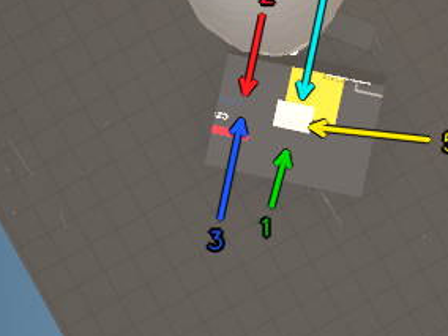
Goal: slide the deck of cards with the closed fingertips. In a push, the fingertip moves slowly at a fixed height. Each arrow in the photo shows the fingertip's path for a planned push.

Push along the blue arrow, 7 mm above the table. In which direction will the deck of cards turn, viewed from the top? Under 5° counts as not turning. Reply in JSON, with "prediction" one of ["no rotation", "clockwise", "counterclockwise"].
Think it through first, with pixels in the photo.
The push goes from (220, 218) to (241, 120).
In the photo, it goes mostly up.
The center of mass is at (294, 124).
The push's line passes left of the center of mass.
Pushing up, left of the center of mass, turns it clockwise.
Answer: {"prediction": "clockwise"}
